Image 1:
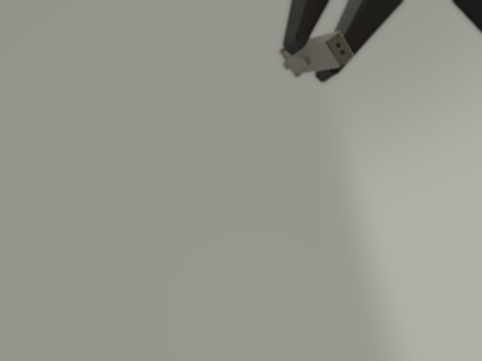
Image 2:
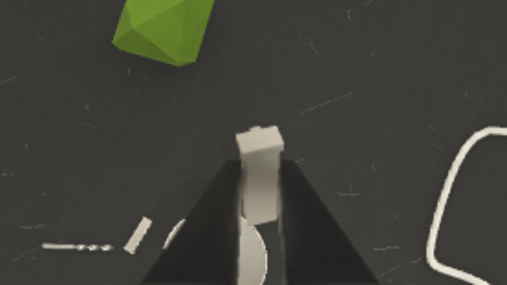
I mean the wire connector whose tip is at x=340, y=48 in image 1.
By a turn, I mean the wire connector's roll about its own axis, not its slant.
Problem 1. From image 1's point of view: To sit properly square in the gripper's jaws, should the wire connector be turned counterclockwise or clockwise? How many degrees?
Counterclockwise, 16 degrees

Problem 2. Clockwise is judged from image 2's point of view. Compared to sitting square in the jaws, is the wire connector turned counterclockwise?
Yes

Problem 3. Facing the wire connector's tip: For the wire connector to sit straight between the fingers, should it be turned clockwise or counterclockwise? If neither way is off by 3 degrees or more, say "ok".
Counterclockwise
